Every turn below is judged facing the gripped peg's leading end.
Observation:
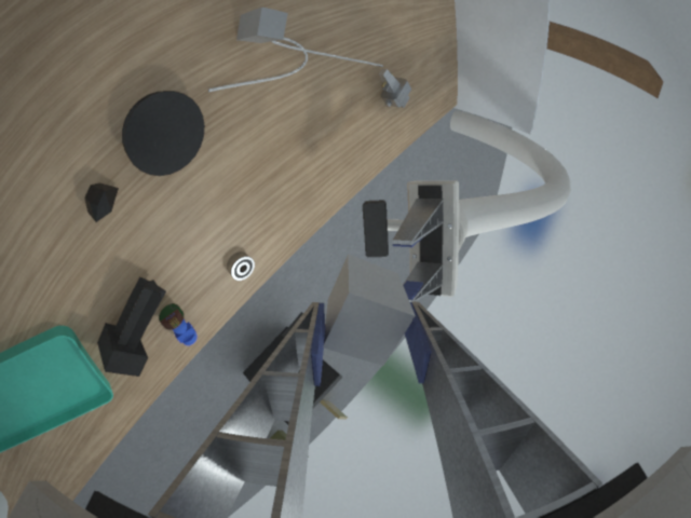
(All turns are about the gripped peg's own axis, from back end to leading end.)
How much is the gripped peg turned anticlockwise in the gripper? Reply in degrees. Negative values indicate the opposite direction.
22
